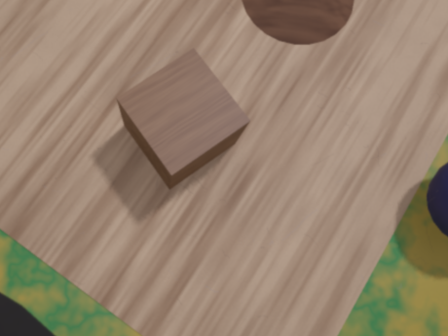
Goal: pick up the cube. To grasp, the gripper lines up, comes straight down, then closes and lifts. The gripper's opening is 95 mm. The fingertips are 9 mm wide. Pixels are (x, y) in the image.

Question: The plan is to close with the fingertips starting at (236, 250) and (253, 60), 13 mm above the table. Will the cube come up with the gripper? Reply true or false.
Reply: false
